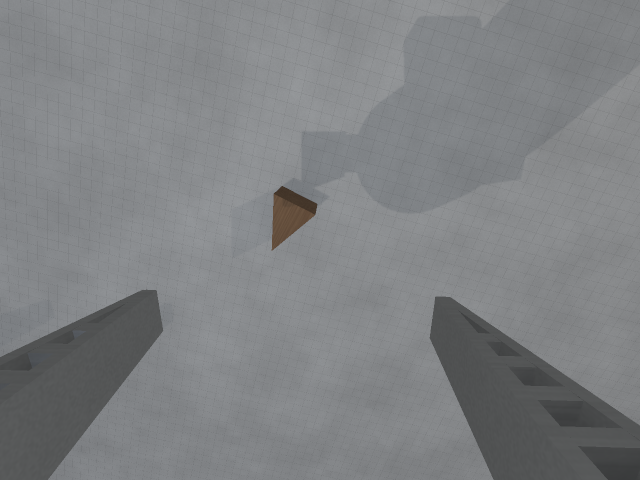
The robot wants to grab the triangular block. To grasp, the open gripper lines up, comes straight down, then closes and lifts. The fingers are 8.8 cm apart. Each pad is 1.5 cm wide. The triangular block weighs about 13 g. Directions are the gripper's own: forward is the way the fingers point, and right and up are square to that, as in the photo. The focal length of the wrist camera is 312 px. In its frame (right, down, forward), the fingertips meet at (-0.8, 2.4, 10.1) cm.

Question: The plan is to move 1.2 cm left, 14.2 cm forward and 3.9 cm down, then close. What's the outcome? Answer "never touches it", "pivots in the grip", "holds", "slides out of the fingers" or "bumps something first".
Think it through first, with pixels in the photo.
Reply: Open fingertips: (243, 261) and (354, 263)
Their height above the table: 1.3 cm
Way in: clear.
Between the pads: nothing. They close 1.1 cm to the side of it.
Answer: never touches it

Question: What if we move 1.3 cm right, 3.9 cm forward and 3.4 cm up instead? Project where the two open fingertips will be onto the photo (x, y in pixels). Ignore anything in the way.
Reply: (228, 188) and (445, 192)

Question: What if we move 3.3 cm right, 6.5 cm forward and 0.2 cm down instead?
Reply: (286, 252) and (456, 255)

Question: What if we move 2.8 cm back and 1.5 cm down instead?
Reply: (111, 419) and (460, 431)

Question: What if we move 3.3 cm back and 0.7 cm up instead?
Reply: (78, 360) and (484, 371)

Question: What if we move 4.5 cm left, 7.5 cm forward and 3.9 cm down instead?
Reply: (160, 301) and (307, 305)

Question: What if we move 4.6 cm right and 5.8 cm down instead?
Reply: (301, 449) and (537, 457)

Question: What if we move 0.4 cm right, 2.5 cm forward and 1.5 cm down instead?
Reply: (207, 312) and (419, 317)

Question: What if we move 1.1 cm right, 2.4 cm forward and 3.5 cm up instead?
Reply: (209, 192) and (453, 196)
